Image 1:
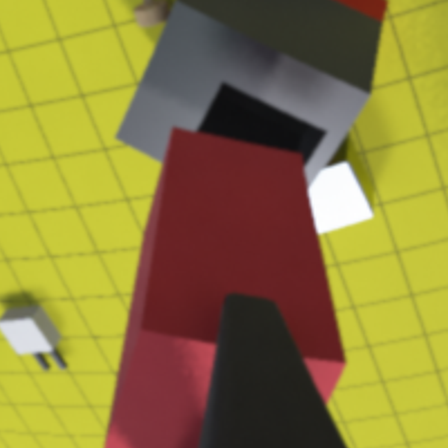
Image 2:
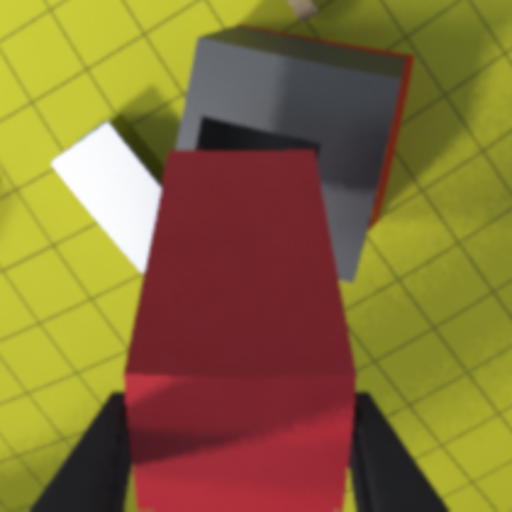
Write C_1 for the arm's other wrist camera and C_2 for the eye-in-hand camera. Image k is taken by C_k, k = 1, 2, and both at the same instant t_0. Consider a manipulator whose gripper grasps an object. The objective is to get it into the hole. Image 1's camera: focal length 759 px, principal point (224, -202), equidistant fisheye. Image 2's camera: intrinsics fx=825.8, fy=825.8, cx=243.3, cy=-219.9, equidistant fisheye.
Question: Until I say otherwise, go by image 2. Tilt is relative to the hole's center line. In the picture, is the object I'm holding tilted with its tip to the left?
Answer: Yes

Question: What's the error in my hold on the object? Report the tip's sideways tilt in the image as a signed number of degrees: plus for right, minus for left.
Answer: -13°

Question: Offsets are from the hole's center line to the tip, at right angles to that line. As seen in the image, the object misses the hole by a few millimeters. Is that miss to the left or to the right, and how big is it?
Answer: To the right, 6.0 mm

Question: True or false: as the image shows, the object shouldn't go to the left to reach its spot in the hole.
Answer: False

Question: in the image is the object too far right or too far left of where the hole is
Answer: too far right

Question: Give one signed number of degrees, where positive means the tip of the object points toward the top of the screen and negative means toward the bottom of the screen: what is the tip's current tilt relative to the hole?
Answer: 13

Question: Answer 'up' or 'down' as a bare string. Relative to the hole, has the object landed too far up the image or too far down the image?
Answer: up

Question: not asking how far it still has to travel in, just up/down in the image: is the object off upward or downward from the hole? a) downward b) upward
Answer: b

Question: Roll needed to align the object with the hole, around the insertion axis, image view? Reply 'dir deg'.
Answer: cw 10
